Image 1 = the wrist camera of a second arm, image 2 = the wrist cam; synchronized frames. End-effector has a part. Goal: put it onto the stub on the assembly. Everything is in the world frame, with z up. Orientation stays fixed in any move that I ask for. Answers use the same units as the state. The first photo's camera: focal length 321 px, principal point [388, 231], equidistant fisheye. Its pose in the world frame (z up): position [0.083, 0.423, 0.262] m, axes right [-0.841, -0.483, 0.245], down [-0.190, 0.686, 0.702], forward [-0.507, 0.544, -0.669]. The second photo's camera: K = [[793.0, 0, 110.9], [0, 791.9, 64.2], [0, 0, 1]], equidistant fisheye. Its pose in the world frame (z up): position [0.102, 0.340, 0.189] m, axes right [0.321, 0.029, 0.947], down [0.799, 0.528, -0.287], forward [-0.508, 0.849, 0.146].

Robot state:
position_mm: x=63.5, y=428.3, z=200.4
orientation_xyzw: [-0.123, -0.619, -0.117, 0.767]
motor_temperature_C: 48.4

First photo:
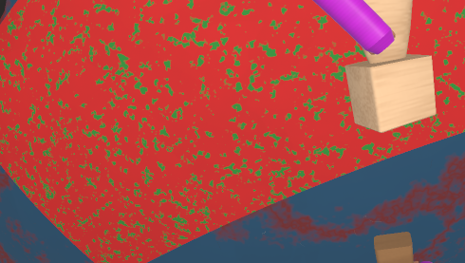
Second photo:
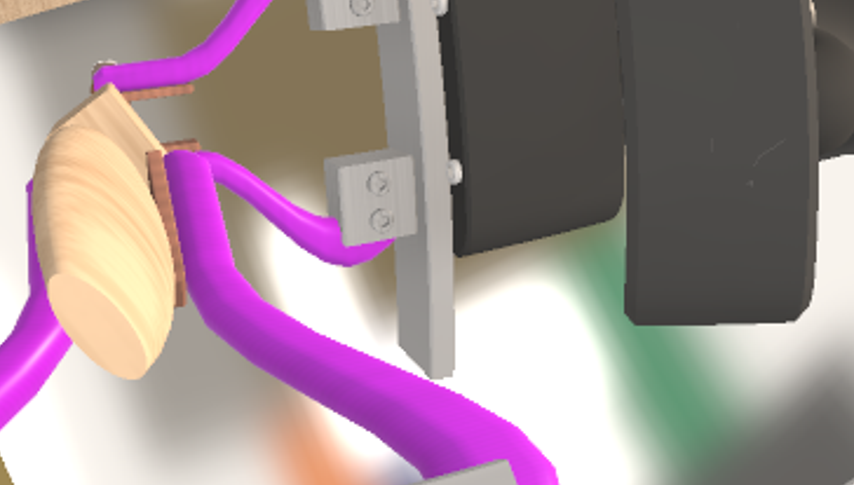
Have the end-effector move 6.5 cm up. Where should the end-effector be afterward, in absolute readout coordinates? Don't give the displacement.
x=63.5, y=428.3, z=265.4
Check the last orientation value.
[-0.123, -0.619, -0.117, 0.767]
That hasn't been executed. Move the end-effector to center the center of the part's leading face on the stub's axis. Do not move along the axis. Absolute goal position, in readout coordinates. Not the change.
x=66.9, y=430.5, z=201.0
